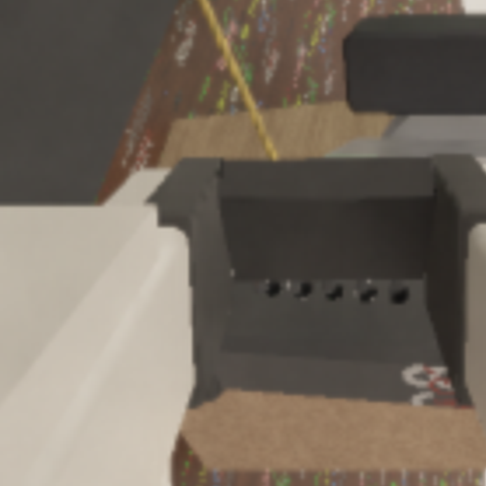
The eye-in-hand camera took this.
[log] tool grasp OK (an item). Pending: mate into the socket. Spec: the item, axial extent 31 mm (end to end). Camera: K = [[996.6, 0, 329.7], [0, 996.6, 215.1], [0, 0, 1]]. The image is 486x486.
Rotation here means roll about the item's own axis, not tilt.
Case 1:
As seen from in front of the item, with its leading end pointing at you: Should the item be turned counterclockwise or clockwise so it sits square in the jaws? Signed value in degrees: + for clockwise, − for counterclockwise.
0
